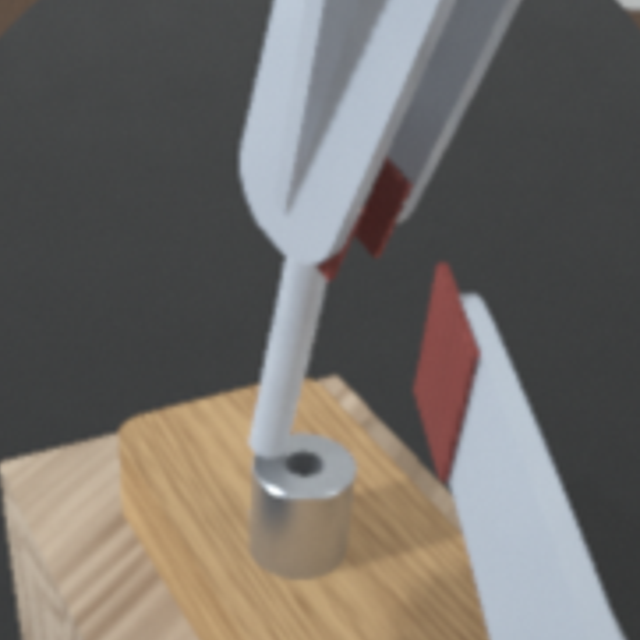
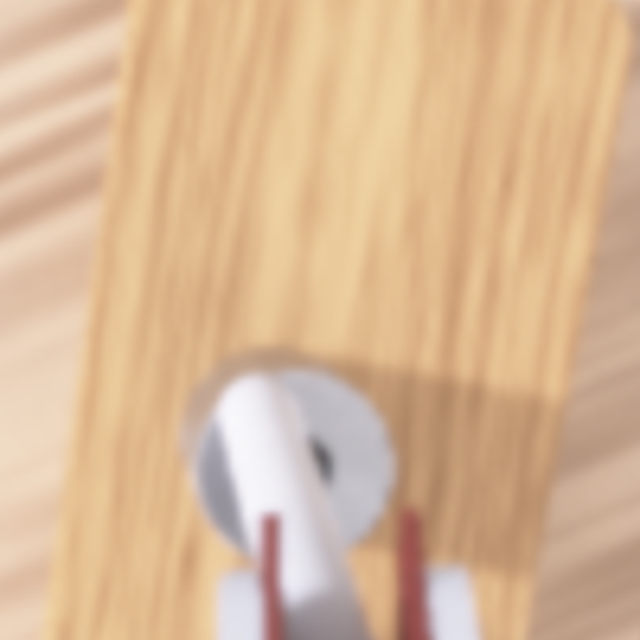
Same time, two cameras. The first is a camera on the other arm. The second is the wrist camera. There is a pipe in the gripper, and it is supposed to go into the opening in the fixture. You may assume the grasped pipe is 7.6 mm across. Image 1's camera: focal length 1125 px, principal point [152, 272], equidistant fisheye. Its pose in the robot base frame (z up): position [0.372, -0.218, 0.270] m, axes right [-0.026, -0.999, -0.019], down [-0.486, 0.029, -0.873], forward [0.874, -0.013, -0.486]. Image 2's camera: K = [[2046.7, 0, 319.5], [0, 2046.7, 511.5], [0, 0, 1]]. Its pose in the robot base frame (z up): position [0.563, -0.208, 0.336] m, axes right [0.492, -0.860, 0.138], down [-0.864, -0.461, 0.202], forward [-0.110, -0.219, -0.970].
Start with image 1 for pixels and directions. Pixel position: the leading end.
[268, 443]
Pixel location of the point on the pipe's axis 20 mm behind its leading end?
[284, 371]
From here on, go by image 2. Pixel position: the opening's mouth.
[295, 471]
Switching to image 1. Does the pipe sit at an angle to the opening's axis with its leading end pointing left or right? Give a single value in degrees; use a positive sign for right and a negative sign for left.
-7.0
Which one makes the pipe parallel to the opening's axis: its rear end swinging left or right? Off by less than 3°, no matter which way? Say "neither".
Left
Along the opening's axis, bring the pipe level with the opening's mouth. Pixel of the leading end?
[267, 453]
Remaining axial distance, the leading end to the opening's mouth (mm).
2.4 mm
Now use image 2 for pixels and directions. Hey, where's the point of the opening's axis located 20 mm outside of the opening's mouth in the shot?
[322, 511]
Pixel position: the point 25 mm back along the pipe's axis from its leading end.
[286, 509]
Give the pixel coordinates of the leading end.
[258, 410]
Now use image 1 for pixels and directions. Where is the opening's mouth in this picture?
[304, 463]
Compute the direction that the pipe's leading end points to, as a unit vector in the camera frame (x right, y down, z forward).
[-0.08, 0.77, 0.63]
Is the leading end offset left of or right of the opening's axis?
Left
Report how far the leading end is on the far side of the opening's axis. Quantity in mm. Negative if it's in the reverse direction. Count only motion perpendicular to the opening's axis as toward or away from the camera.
2.7
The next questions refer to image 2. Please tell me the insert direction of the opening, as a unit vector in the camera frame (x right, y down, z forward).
[-0.14, -0.20, 0.97]
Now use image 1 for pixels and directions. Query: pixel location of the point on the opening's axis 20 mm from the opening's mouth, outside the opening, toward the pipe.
[310, 380]
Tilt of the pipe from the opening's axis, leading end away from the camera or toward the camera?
Away
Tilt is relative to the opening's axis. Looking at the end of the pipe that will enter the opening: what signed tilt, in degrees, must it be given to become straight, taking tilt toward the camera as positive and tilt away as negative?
9.4°
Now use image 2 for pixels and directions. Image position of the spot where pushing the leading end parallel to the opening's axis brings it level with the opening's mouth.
[255, 407]
